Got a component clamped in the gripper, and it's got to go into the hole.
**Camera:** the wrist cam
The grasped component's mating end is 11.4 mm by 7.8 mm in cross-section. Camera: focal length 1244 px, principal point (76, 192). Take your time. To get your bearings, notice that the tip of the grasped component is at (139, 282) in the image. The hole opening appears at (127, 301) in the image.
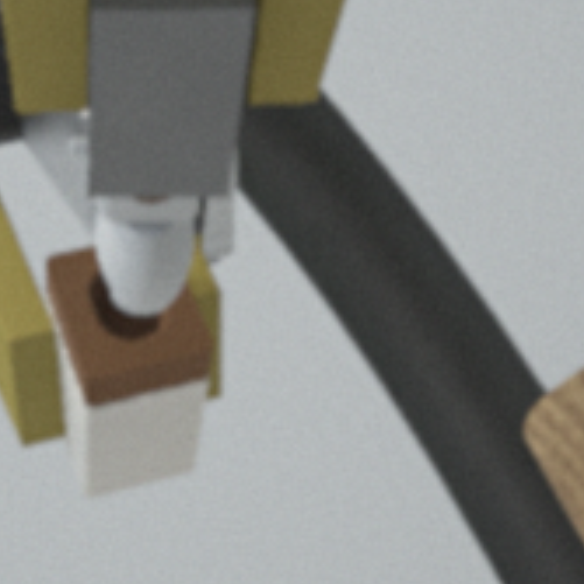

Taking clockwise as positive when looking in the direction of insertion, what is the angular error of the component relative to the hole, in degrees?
16°
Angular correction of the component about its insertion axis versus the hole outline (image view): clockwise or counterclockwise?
counterclockwise
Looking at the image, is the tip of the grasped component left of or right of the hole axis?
right
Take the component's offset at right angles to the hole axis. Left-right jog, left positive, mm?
2 mm
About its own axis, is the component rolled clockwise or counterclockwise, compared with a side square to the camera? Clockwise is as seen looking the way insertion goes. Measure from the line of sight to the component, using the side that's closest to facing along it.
counterclockwise
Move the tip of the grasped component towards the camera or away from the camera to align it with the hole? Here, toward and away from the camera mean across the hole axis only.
away
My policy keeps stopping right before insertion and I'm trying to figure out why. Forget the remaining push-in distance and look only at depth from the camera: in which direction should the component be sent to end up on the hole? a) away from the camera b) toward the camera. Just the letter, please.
a
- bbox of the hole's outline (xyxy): [90, 265, 164, 338]
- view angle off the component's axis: 38°
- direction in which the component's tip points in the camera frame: [0.00, 0.67, 0.75]
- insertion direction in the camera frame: [0.00, 0.67, 0.75]
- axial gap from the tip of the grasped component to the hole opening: 9 mm
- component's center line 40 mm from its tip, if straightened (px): (154, 59)
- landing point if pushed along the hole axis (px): (137, 320)
